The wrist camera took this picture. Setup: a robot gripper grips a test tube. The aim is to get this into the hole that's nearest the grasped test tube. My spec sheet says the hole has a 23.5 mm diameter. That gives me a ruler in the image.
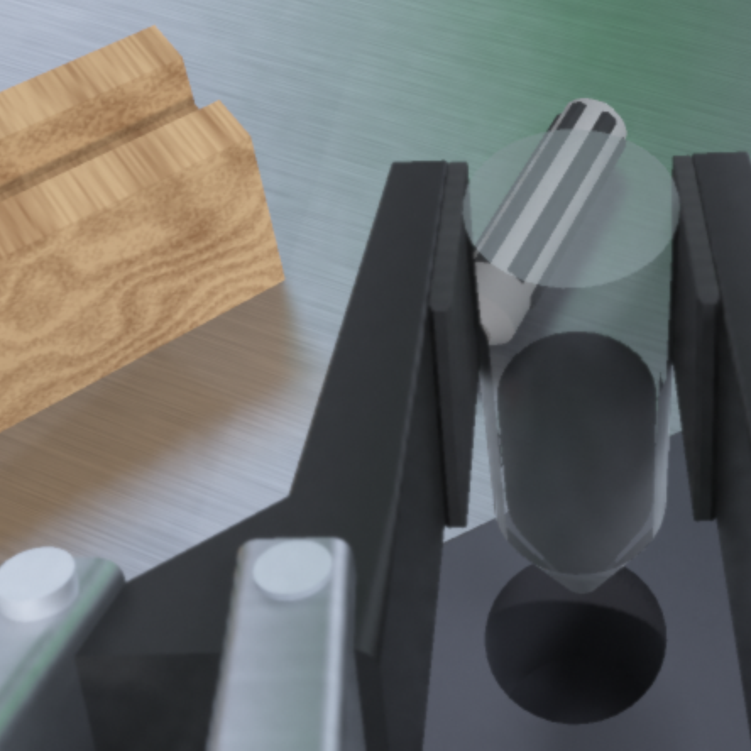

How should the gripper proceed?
It's lined up and straight, so guide it straight in.
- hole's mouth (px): (575, 634)
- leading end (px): (581, 575)
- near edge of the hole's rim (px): (578, 724)
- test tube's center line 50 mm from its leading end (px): (574, 317)
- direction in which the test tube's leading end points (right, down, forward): [0.02, 0.71, 0.70]
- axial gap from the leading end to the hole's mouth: 13.7 mm
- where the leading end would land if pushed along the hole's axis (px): (583, 628)
